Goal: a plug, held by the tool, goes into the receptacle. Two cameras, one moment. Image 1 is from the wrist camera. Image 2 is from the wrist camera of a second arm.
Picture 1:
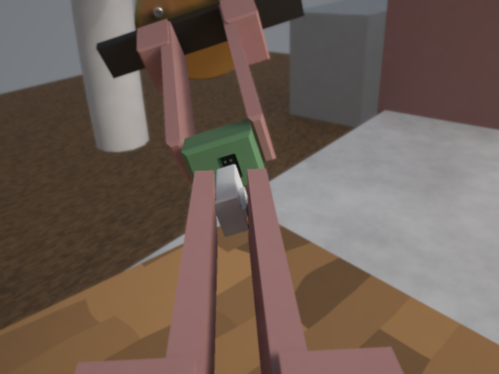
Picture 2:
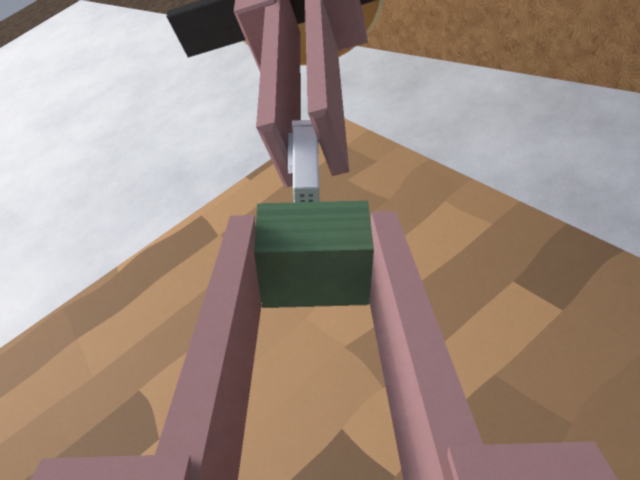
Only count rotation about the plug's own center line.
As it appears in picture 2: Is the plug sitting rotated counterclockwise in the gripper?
No
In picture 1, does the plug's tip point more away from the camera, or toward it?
Away
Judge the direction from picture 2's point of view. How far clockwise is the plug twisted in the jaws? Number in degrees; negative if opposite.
16
